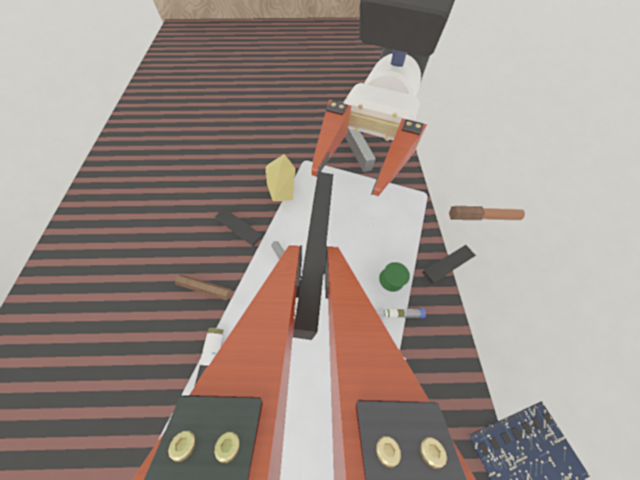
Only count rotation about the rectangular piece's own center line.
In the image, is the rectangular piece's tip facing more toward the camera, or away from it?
Away

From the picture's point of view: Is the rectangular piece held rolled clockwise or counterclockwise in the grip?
Clockwise

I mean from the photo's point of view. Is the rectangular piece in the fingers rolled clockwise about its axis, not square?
Yes

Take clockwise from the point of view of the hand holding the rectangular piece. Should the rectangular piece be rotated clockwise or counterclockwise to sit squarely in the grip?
Counterclockwise
